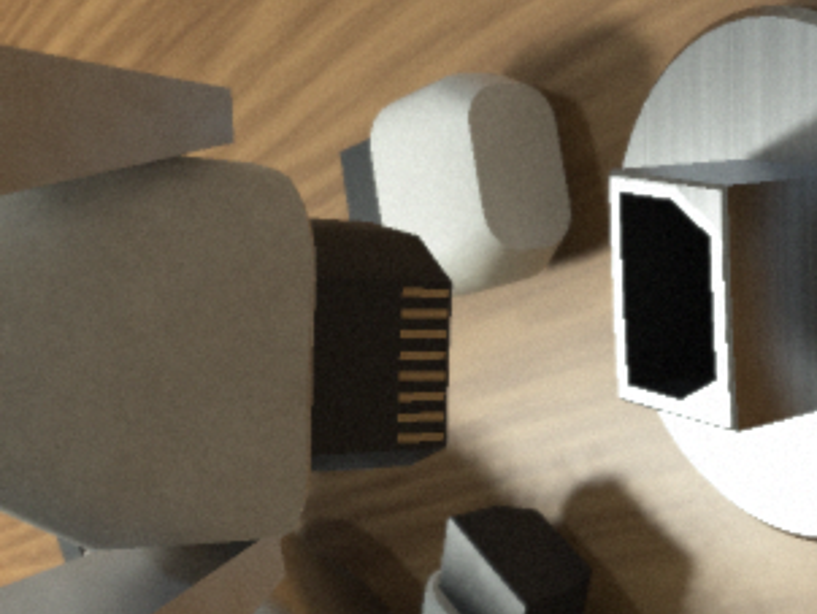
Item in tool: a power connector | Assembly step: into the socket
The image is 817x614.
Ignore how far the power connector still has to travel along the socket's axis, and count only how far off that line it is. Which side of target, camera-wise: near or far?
Near.
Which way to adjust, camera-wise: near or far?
Far.
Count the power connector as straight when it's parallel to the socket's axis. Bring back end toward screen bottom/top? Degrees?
Toward screen bottom, 6°
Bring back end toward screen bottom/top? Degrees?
Toward screen bottom, 6°
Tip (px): [407, 348]
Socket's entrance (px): [666, 298]
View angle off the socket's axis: 52 degrees
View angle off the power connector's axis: 58 degrees
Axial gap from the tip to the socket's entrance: 25.3 mm
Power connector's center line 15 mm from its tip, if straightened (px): [205, 377]
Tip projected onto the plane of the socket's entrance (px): [691, 303]
